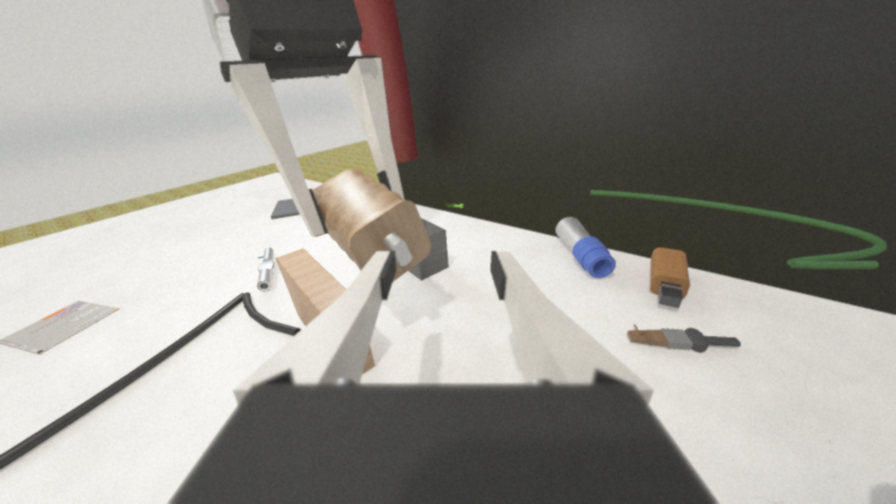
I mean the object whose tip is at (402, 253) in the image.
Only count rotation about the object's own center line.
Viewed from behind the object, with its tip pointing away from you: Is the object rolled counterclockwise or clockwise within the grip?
clockwise

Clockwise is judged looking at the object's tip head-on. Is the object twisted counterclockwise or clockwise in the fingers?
counterclockwise

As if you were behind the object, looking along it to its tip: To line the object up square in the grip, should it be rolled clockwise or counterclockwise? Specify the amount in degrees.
17 degrees counterclockwise

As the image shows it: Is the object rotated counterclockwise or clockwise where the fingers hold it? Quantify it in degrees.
17 degrees counterclockwise
